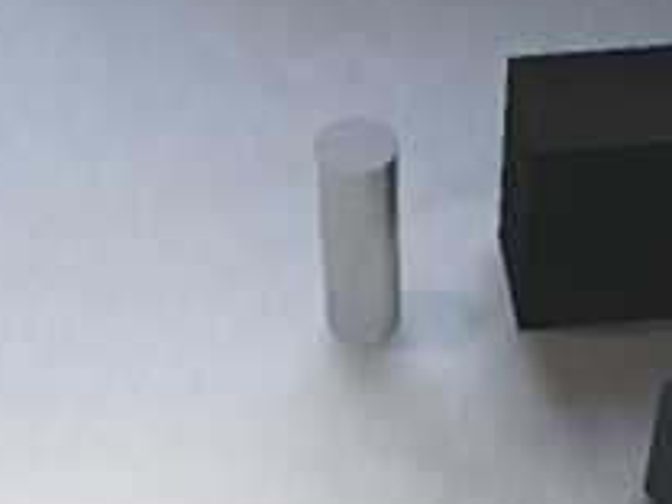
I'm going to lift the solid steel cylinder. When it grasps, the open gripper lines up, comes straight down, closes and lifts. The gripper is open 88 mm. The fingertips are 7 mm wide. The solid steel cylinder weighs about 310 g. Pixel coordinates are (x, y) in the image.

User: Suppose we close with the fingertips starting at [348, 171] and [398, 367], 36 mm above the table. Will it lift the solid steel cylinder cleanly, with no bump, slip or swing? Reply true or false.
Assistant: true
